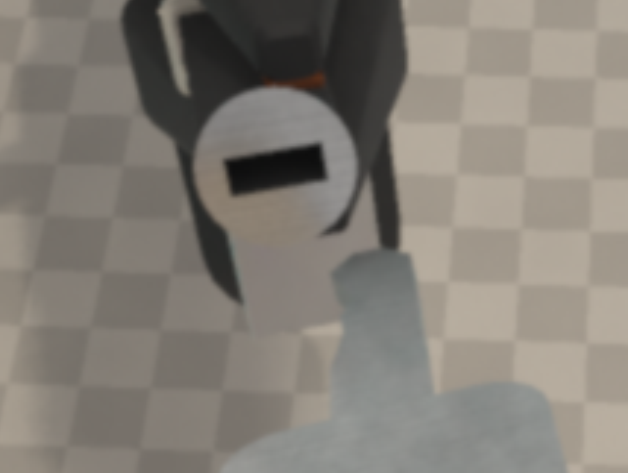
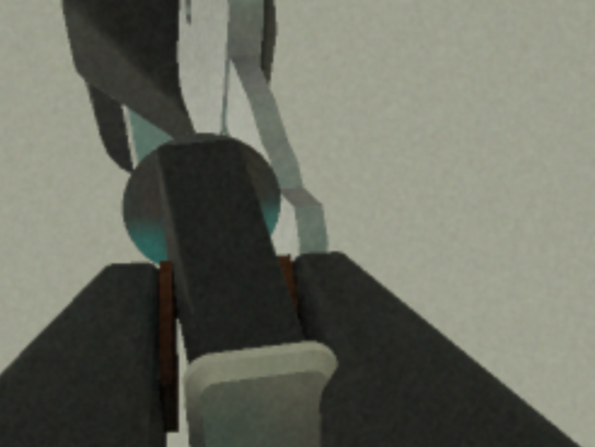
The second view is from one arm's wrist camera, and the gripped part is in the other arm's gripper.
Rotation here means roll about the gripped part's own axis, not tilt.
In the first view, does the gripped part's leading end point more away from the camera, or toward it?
Away

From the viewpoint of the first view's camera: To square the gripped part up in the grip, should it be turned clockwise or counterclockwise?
Clockwise

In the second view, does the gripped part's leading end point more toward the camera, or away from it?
Toward
